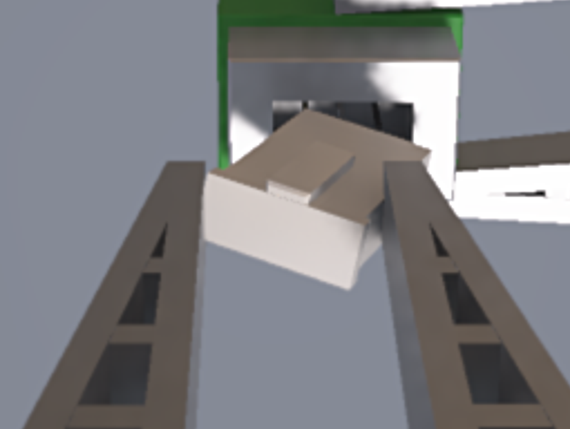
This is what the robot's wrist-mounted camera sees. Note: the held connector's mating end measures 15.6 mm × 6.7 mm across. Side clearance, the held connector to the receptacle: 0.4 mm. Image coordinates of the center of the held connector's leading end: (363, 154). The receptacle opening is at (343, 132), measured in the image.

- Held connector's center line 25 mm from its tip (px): (287, 223)
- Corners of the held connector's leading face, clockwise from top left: (306, 107), (434, 148), (420, 202), (295, 160)
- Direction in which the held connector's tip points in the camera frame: [0.35, -0.30, 0.88]
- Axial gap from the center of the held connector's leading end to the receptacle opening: 3 mm
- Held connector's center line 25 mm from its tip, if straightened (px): (377, 247)
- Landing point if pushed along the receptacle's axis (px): (362, 144)
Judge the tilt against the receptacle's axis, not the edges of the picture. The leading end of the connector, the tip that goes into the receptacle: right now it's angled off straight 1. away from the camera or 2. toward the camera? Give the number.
1
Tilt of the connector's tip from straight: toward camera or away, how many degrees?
Away, 7.9°
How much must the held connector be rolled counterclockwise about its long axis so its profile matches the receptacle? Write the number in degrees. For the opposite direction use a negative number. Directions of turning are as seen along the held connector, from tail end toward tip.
10.9
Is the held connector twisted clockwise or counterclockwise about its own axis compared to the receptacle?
Clockwise
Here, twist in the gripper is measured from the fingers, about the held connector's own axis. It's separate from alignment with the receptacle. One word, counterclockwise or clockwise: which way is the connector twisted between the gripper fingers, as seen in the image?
clockwise
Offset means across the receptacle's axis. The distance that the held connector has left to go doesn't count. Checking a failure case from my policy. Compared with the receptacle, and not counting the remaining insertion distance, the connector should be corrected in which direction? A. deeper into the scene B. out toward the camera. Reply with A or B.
B
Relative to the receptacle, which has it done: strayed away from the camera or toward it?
away
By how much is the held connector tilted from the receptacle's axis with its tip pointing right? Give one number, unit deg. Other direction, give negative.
20.6
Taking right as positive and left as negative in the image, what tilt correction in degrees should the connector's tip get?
-20.6°
